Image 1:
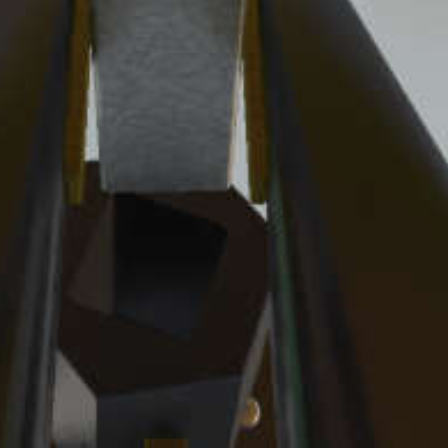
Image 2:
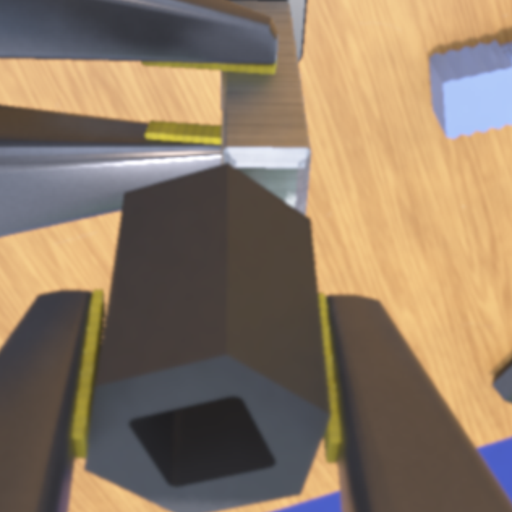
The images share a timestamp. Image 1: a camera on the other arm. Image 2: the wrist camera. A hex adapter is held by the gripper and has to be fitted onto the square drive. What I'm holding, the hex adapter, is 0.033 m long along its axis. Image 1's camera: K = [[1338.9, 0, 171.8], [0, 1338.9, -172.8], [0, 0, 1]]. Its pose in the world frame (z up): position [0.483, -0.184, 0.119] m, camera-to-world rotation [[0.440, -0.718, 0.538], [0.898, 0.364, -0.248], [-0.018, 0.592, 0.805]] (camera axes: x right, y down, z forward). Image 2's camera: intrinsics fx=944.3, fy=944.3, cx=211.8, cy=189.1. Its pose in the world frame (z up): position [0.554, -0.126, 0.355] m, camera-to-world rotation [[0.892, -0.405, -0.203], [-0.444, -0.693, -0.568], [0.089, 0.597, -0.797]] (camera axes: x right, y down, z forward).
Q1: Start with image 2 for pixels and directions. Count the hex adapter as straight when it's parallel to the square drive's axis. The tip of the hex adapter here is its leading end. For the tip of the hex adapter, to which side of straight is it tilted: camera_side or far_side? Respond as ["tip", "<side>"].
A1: ["tip", "camera_side"]
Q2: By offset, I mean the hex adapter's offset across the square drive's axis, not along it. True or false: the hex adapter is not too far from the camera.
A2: False
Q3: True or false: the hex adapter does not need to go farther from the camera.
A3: True
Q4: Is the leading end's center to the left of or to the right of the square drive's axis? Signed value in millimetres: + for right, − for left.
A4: -8.2
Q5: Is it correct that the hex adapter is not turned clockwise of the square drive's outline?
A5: Yes
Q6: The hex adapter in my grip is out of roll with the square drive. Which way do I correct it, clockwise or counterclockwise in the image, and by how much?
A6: Clockwise, by 21.3°.
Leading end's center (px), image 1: (149, 262)
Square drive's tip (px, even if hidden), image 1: (165, 142)
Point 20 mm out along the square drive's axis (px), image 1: (164, 229)
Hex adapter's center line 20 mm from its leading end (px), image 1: (145, 338)
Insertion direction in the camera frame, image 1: [0.01, -0.67, -0.75]
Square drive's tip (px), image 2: (265, 191)
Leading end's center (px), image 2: (209, 244)
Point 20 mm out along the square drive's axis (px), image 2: (272, 284)
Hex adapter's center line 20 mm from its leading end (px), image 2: (206, 354)
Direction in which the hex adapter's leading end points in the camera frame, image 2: [0.02, -0.61, 0.79]
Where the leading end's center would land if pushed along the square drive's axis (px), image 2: (209, 200)
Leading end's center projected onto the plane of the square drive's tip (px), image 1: (149, 218)
